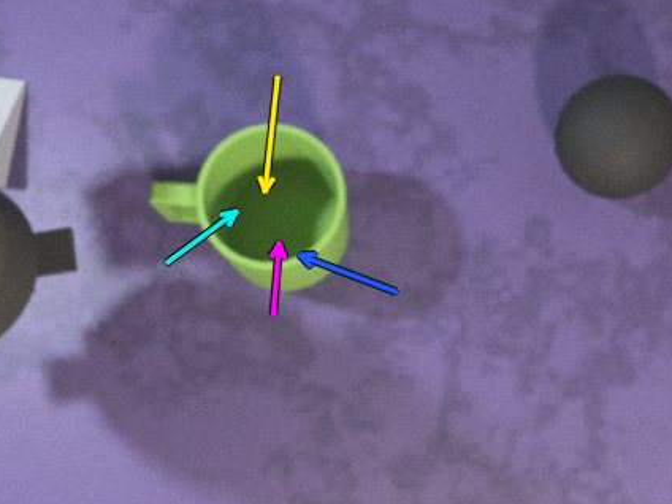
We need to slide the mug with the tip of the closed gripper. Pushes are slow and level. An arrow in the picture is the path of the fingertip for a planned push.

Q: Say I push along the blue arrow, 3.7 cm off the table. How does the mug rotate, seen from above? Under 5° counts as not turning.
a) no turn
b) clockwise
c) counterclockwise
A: b
